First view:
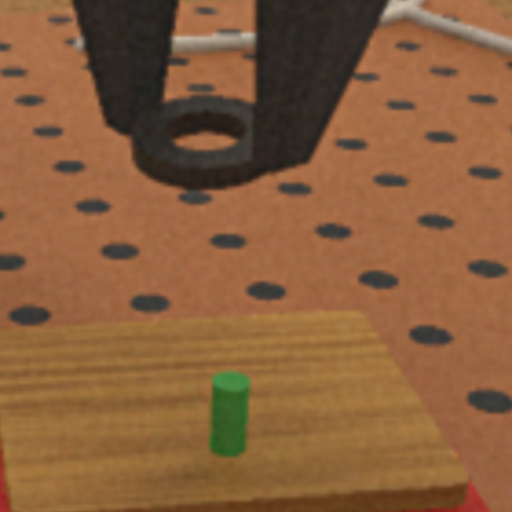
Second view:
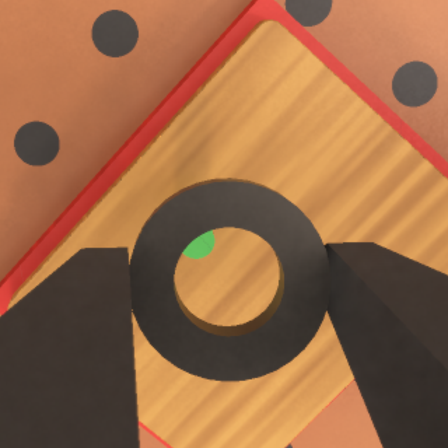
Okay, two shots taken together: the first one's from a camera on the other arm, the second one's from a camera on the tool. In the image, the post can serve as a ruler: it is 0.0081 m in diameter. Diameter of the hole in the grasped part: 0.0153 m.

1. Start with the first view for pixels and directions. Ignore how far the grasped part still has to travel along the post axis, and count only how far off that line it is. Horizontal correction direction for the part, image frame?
right
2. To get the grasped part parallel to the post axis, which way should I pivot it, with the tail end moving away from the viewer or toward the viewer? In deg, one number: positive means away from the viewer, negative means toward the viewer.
8
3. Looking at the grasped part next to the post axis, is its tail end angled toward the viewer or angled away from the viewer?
toward
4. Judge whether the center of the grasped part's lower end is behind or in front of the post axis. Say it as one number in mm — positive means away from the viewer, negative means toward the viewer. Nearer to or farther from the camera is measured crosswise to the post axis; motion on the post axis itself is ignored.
-10
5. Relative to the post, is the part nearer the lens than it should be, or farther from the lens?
Nearer
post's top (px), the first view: [231, 380]
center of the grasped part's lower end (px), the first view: [205, 153]
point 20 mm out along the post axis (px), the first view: [236, 296]
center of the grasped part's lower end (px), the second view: [226, 274]
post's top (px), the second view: [196, 241]
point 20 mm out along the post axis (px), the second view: [203, 273]
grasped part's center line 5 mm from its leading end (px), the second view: [229, 282]
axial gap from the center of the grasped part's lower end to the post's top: 55 mm
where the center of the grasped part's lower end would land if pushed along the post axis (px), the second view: [198, 184]
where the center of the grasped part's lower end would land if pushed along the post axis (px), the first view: [193, 404]
